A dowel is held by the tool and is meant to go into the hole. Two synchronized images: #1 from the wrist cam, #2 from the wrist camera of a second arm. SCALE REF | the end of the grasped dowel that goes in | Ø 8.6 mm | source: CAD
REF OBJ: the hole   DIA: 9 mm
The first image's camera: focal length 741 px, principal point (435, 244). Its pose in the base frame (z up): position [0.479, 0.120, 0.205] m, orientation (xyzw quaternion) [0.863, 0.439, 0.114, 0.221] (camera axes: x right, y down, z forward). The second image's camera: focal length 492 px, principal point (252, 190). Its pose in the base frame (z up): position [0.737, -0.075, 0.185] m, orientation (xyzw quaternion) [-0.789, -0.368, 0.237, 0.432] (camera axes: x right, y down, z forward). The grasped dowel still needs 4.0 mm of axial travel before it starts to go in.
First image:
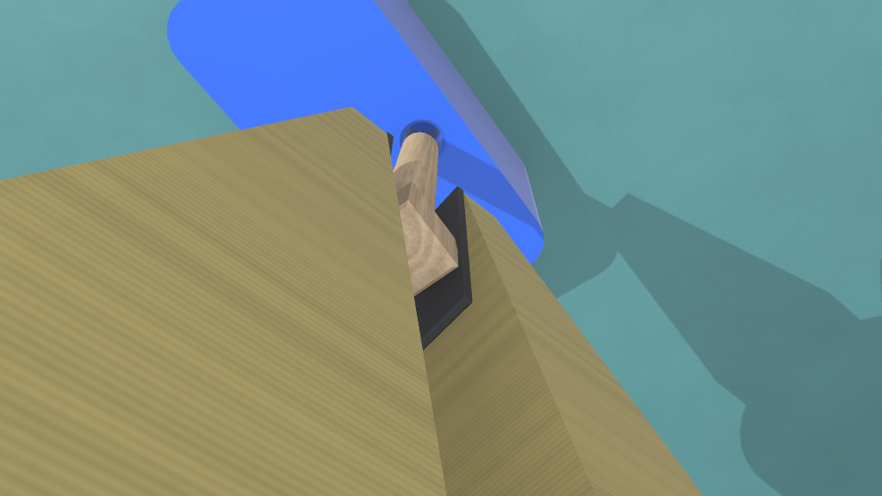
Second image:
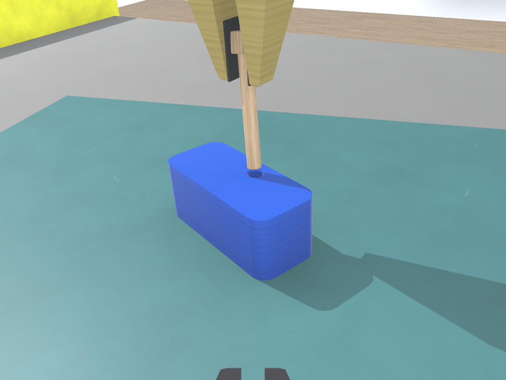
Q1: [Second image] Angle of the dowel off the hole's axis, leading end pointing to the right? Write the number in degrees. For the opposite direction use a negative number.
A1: 1
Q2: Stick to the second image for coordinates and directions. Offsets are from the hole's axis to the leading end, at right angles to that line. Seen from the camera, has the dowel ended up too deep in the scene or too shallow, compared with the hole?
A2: Too shallow
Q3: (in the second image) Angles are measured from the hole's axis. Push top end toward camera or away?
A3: toward
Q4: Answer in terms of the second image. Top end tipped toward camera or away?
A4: away
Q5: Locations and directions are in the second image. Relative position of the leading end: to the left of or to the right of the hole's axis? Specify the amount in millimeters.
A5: Left, 1 mm
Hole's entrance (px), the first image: (422, 141)
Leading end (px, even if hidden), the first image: (419, 150)
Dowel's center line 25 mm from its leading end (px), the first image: (415, 172)
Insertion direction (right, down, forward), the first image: [0.00, -0.48, 0.88]
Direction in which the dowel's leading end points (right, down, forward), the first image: [0.01, -0.30, 0.95]
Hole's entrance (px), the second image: (255, 173)
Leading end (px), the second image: (254, 168)
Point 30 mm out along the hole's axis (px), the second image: (252, 127)
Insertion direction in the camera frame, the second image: [0.06, 0.86, 0.51]
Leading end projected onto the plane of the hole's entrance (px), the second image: (254, 173)
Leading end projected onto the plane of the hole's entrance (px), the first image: (420, 144)
